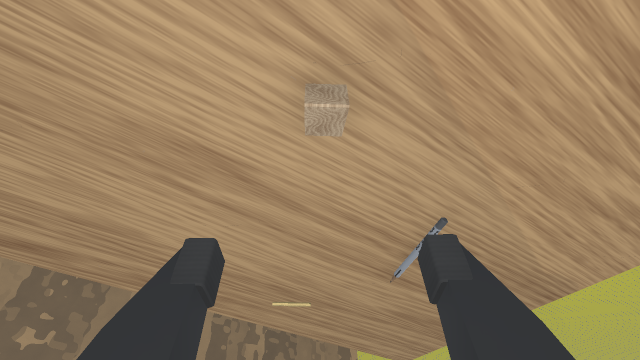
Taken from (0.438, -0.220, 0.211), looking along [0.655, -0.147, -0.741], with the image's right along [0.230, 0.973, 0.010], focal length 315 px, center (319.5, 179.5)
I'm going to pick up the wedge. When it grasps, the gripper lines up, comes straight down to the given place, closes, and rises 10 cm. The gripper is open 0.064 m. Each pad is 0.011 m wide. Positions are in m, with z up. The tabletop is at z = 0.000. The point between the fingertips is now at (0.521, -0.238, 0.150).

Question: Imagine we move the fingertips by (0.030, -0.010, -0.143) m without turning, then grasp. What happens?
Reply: It's held firmly, and lifts cleanly.

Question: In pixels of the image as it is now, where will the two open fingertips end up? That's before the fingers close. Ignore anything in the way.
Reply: (270, 111) and (358, 110)

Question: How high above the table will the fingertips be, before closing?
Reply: 0.008 m

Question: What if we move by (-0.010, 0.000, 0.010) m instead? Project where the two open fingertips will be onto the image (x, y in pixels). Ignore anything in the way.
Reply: (197, 260) and (428, 256)

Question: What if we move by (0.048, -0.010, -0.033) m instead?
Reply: (258, 252) and (386, 250)

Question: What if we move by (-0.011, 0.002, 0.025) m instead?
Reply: (185, 308) and (453, 304)

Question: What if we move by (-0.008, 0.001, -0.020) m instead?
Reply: (227, 190) and (409, 187)

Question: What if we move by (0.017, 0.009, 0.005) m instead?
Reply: (263, 288) and (451, 285)

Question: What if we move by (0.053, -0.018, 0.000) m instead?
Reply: (235, 324) and (381, 322)

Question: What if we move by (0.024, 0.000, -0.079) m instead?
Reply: (271, 155) and (386, 154)
